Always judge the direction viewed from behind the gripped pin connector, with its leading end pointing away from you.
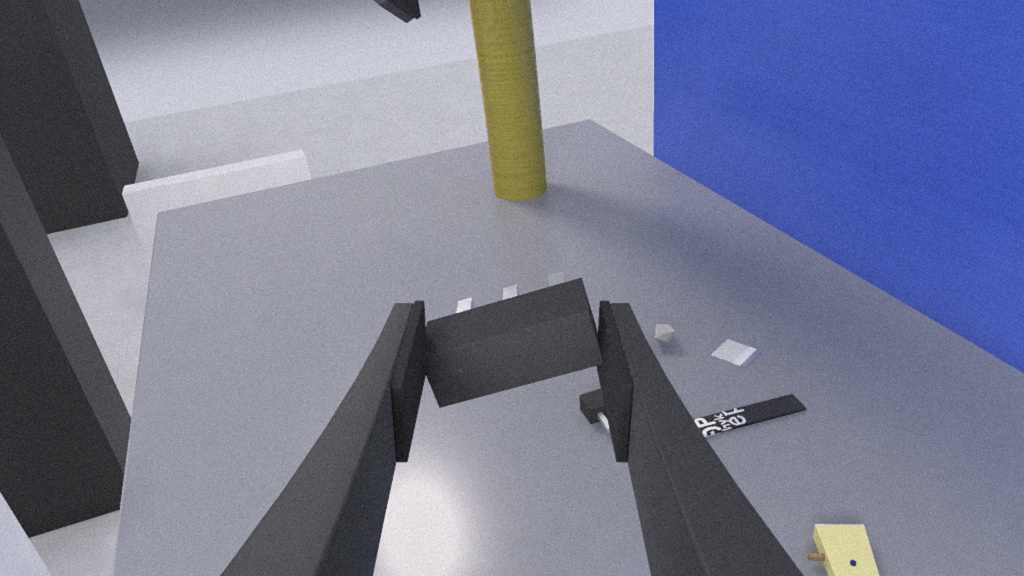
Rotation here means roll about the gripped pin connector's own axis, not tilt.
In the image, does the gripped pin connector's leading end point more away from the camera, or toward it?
Away

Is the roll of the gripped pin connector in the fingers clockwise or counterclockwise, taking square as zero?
Counterclockwise

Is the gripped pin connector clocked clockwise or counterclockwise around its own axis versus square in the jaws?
Counterclockwise
